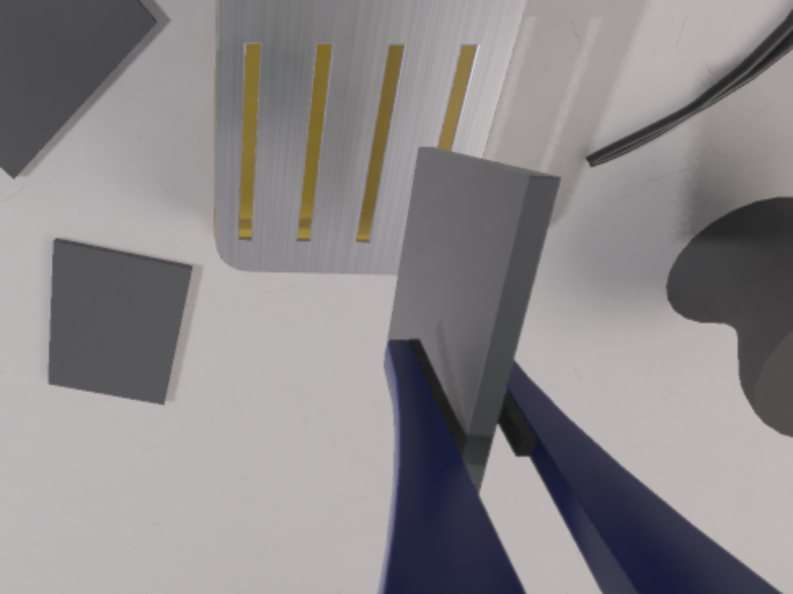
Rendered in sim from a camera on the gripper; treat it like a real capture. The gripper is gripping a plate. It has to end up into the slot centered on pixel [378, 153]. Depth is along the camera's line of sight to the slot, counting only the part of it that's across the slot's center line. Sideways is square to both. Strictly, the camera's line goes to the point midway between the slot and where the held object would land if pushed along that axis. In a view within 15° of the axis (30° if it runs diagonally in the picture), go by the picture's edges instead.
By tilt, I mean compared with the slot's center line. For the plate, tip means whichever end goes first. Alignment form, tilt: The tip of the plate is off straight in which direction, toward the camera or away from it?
The tip is off straight by 16° away from the camera.

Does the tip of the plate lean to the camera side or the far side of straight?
It leans to the far side, by 16°.

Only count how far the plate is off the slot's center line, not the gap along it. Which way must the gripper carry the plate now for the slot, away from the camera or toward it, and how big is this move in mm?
Toward the camera, 16.3 mm.

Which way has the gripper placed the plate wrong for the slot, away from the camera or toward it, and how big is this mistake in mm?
Away from the camera, 16.3 mm.

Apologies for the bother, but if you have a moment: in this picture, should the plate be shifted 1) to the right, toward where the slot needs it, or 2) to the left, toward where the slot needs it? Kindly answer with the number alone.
1

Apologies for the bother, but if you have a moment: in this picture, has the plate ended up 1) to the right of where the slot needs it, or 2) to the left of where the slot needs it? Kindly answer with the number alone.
2

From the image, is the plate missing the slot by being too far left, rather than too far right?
Yes
